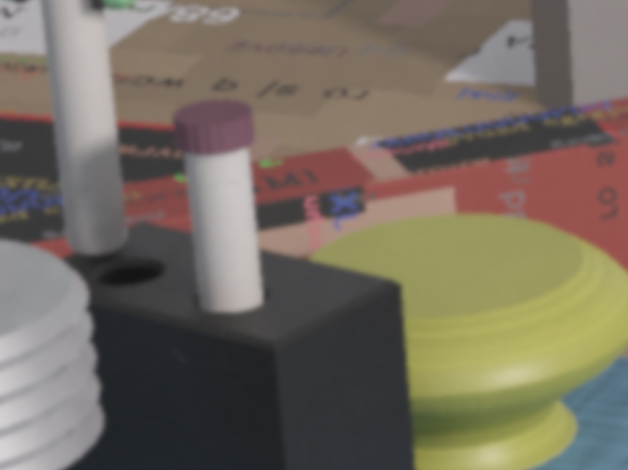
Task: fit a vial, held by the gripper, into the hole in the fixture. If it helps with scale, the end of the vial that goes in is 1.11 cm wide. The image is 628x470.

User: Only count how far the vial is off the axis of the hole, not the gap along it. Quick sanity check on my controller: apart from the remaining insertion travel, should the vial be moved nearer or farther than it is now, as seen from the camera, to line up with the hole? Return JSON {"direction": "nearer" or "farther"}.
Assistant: {"direction": "nearer"}

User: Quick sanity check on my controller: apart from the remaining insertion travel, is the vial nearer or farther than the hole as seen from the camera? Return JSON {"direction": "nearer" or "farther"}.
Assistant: {"direction": "farther"}

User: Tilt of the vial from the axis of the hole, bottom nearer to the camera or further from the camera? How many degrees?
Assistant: 2 degrees further

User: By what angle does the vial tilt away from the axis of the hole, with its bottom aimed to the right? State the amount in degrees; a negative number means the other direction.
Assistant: -1

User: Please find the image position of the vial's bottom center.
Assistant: (97, 243)

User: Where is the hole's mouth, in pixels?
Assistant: (127, 271)

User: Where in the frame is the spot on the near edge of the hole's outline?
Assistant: (129, 283)

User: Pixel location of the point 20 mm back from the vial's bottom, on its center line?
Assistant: (86, 141)

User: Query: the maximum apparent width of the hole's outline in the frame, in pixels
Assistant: 64

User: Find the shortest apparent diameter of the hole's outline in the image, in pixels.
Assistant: 23

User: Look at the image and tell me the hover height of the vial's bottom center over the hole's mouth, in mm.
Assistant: 1

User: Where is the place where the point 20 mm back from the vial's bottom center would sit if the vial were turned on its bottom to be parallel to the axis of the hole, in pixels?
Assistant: (85, 140)

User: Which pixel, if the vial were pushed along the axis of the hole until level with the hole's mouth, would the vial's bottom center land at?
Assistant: (98, 250)
